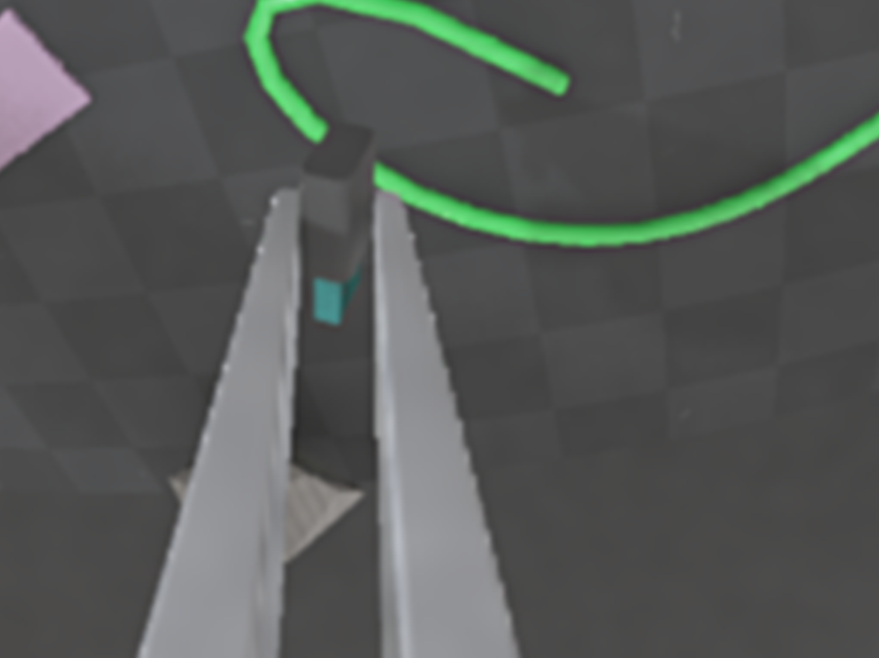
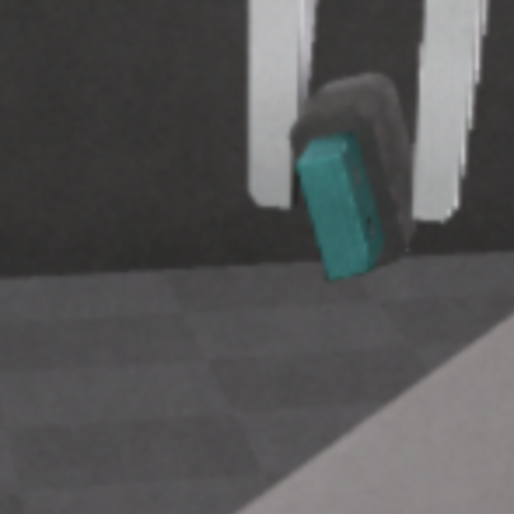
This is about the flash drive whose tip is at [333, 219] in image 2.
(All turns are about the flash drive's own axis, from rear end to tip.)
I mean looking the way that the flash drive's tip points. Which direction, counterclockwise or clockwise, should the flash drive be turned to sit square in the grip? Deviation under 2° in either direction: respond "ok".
Counterclockwise
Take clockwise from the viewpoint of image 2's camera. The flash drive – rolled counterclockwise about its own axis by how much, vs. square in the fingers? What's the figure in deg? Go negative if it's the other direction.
19
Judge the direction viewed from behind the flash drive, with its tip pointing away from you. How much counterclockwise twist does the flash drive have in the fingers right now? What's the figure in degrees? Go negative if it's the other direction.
-19
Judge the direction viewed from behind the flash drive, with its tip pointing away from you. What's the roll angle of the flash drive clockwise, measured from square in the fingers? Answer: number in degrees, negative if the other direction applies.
19
